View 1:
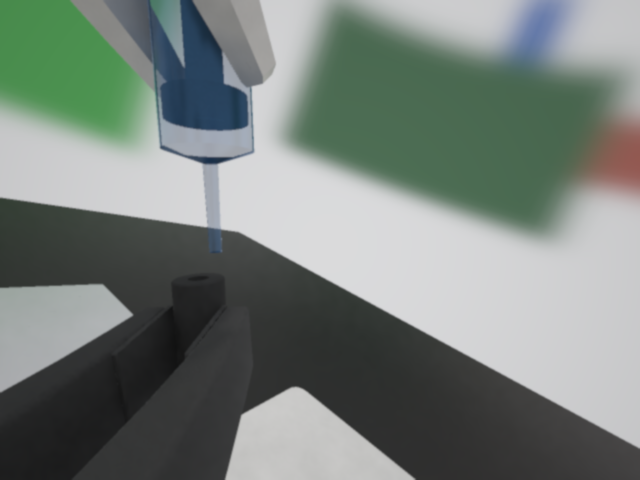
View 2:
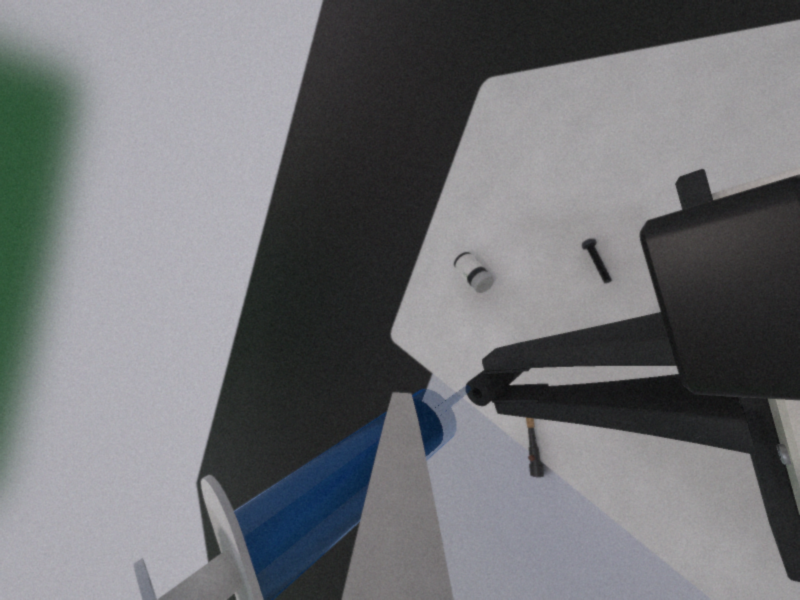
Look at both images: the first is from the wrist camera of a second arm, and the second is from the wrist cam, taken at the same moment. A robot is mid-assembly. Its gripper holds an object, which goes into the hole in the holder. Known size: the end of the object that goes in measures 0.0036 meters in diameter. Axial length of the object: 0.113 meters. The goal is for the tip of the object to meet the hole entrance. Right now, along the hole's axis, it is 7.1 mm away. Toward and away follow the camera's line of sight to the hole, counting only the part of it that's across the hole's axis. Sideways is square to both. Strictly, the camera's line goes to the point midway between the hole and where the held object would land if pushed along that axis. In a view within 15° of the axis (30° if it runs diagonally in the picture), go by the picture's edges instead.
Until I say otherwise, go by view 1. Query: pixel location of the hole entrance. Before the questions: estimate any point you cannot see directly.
(198, 278)
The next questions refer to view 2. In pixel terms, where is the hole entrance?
(477, 393)
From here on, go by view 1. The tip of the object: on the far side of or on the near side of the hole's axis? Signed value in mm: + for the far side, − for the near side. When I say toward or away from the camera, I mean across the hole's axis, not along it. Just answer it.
-3.7
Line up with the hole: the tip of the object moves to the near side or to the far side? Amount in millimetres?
far side, 3.7 mm
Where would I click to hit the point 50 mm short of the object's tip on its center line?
(202, 36)
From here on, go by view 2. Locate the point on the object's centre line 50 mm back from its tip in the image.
(386, 451)
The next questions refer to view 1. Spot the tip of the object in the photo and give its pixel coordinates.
(215, 252)
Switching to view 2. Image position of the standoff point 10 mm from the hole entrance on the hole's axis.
(465, 403)
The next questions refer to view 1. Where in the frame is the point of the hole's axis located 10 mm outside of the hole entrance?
(195, 240)
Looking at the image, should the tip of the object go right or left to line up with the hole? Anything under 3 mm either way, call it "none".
left
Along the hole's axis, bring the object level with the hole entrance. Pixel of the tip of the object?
(217, 279)
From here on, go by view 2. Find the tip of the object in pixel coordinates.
(468, 388)
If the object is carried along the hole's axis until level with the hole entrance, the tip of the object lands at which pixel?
(476, 381)
